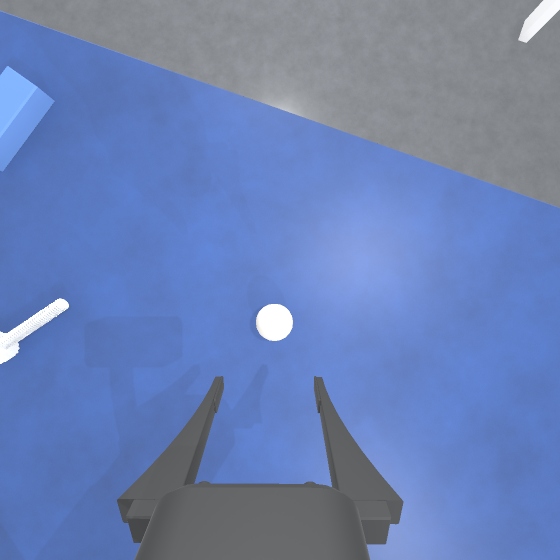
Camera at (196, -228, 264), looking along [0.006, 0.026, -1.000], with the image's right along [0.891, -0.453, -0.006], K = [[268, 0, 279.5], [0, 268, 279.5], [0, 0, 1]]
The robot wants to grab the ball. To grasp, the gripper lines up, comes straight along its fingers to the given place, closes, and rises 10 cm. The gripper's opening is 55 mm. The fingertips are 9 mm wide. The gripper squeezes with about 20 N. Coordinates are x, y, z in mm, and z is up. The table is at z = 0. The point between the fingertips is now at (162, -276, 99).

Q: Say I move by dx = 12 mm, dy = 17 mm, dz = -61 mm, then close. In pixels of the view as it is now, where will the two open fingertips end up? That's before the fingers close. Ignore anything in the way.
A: (242, 331) and (308, 331)

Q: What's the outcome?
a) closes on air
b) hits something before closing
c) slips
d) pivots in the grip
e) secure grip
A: a

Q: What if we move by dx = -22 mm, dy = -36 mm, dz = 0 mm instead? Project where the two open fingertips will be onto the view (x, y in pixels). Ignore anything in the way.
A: (218, 451) and (309, 451)

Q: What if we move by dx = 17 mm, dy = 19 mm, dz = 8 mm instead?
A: (231, 344) and (326, 344)

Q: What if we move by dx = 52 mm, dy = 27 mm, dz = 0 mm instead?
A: (279, 303) and (369, 303)

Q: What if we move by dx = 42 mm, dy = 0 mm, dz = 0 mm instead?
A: (285, 350) and (375, 350)

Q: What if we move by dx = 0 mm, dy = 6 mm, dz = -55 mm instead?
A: (234, 351) and (302, 351)

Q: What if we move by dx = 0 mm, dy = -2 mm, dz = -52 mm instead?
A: (238, 360) and (307, 361)

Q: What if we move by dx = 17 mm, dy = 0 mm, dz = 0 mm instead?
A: (248, 369) and (338, 369)
